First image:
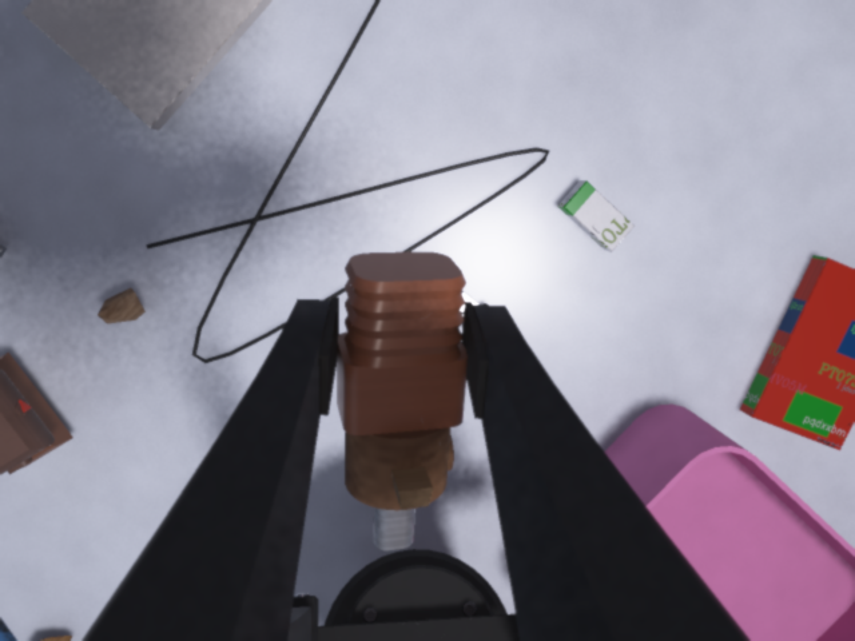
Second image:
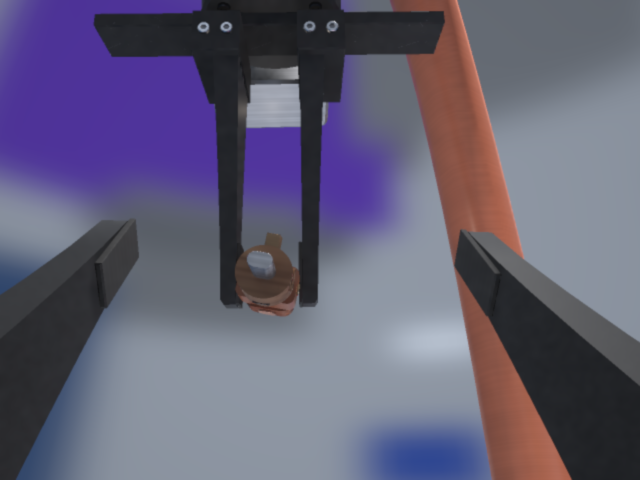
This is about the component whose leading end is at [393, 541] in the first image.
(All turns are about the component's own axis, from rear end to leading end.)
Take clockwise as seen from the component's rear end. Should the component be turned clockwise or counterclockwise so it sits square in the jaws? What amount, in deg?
clockwise, 11°

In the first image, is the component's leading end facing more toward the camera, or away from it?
away

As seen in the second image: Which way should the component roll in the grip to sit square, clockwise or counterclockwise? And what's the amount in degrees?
counterclockwise, 11°

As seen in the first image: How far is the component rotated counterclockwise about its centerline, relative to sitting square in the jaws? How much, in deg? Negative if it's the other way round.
11
